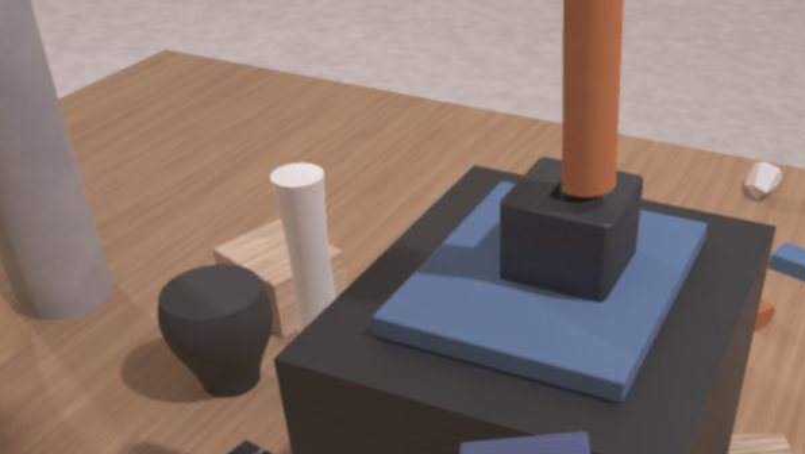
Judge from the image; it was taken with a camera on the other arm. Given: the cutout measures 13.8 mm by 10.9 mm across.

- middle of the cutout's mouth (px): [573, 188]
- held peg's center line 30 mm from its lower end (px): [588, 49]
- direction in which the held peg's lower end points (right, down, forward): [0.02, 0.80, 0.60]
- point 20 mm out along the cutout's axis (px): [577, 106]
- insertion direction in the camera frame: [-0.01, 0.79, 0.62]
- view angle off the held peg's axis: 64°
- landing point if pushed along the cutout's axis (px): [584, 200]
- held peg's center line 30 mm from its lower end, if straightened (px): [594, 50]
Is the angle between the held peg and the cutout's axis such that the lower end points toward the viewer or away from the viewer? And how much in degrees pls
toward, 1°
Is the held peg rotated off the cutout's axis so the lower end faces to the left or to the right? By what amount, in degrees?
right, 2°
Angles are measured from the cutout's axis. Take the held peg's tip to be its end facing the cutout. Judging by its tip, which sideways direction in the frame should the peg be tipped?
Left
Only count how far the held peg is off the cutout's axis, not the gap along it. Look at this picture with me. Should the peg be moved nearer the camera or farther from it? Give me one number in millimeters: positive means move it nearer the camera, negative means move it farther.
-5 mm
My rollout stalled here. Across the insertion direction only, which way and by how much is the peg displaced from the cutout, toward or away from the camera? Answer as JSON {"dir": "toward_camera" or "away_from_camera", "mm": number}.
{"dir": "toward_camera", "mm": 5}
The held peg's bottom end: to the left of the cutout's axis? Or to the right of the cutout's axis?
right
